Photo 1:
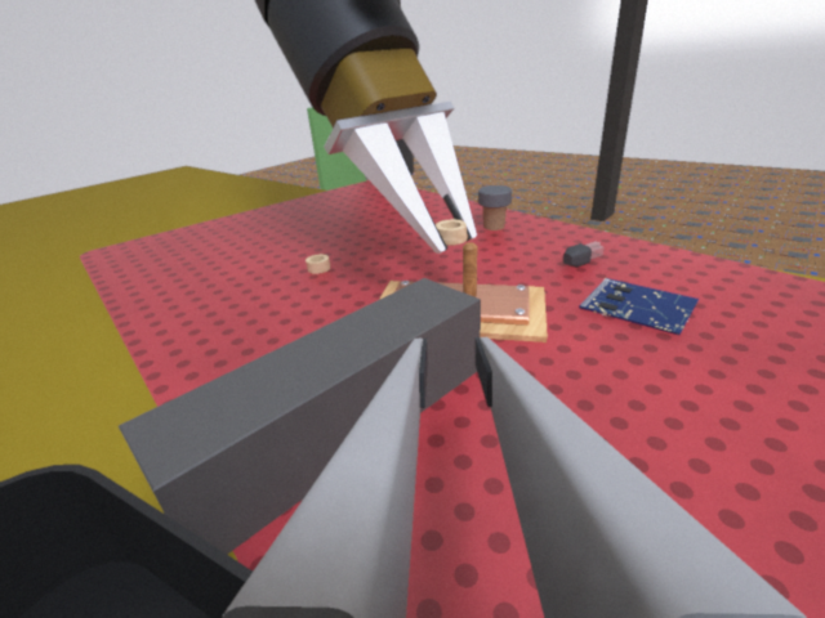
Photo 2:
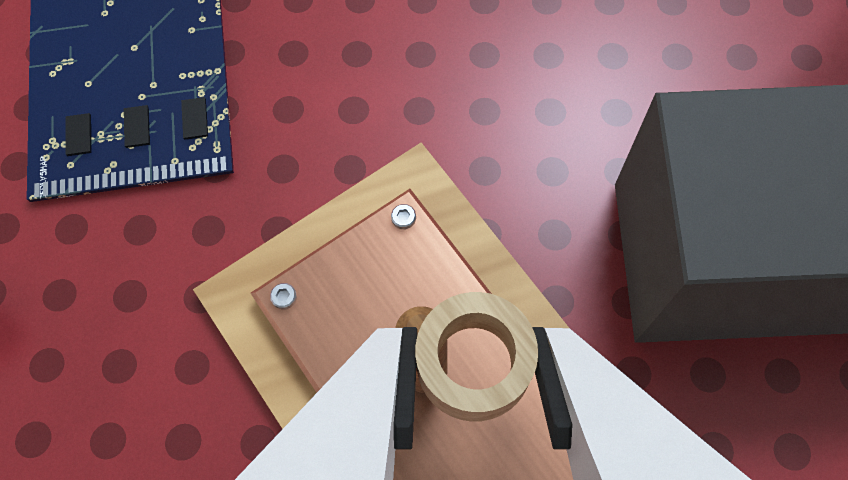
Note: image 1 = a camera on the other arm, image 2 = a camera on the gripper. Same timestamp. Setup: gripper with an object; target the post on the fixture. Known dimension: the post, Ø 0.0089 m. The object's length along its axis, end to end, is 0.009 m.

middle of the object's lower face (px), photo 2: (474, 363)
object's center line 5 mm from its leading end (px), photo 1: (451, 231)
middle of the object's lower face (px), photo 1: (451, 239)
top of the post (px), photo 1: (469, 243)
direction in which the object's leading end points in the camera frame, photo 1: [0.07, 0.86, 0.50]
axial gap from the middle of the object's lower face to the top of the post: 3.8 mm

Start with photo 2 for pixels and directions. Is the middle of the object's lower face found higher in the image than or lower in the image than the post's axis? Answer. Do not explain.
lower

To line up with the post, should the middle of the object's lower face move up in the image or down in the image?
up
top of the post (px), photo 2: (420, 328)
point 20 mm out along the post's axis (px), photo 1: (469, 211)
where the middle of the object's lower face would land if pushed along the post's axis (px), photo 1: (451, 245)
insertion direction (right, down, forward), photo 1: [0.07, 0.87, 0.49]

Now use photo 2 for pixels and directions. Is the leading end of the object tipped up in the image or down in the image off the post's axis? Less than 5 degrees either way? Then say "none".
none
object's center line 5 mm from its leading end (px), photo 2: (475, 356)
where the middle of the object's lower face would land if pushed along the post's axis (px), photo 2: (473, 368)
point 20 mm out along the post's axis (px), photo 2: (416, 293)

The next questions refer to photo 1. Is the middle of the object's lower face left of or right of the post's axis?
left

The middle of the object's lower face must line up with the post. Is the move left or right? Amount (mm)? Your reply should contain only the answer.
11.0 mm right
